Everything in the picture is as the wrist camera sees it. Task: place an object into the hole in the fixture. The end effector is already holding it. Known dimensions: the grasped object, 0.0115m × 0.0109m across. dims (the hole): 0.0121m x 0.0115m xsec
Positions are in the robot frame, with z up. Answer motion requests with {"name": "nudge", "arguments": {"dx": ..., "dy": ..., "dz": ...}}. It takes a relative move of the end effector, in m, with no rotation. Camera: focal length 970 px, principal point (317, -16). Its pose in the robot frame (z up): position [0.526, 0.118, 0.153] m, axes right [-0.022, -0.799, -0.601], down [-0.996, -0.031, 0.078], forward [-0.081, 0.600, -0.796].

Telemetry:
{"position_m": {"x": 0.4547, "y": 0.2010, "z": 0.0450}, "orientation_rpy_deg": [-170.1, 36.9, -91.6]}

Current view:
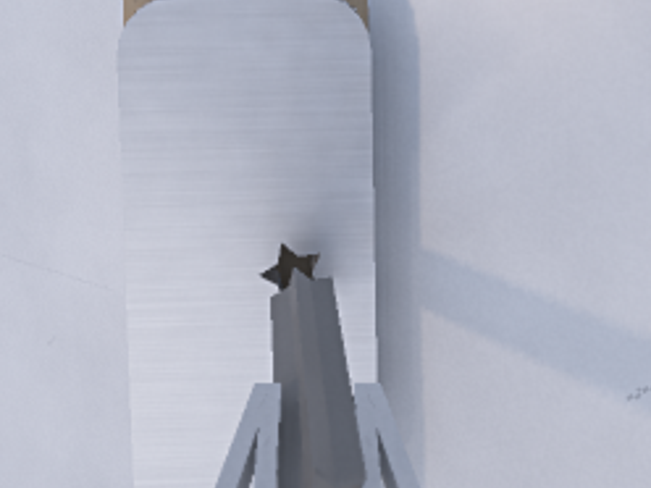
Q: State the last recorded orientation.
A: [-170.1, 36.9, -91.6]

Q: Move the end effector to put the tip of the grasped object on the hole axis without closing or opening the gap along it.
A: {"name": "nudge", "arguments": {"dx": 0.0018, "dy": 0.0015, "dz": 0.0012}}
